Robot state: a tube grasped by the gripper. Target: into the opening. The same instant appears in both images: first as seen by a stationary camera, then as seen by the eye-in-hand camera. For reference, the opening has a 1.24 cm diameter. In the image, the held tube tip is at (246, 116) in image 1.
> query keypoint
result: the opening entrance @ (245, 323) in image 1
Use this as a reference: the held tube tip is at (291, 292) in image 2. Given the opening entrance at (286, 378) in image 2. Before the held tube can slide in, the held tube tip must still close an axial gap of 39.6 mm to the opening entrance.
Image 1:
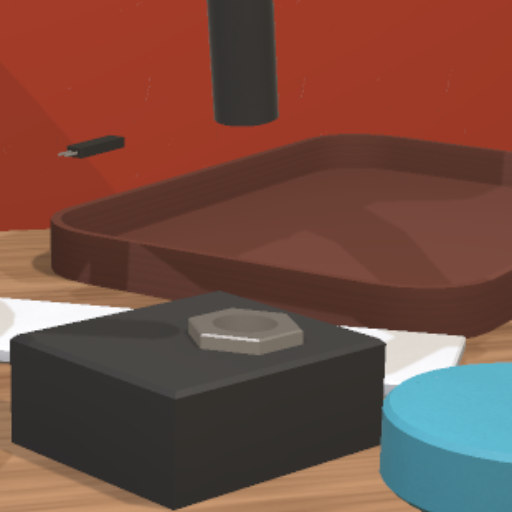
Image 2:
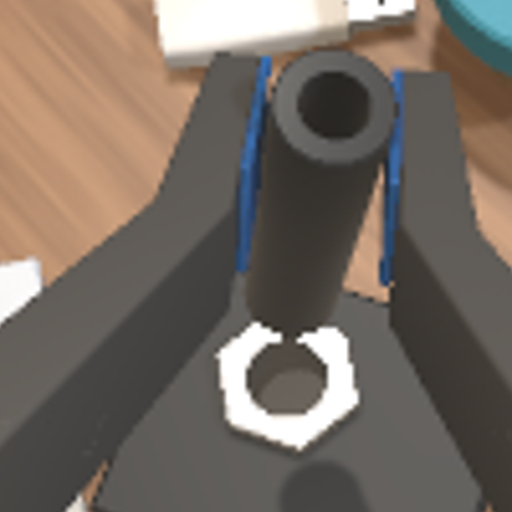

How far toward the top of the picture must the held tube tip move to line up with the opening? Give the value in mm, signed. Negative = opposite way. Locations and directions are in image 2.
-1.3
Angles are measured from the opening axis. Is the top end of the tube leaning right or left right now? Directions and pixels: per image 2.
Right
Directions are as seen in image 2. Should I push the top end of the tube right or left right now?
Left
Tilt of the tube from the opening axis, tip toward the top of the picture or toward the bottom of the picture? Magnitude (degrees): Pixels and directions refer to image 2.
0 degrees
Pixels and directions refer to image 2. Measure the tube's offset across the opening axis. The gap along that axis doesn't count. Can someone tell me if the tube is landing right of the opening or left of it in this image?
It's landing right of it.
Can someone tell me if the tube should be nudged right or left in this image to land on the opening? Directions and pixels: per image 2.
It should be nudged left.
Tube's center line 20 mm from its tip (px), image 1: (240, 5)
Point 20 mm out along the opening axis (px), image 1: (247, 219)
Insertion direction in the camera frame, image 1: [-0.03, 0.94, 0.33]
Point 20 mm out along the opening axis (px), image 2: (273, 342)
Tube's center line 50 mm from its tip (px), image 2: (324, 147)
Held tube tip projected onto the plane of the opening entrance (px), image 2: (313, 371)
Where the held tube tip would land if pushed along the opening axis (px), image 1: (241, 329)
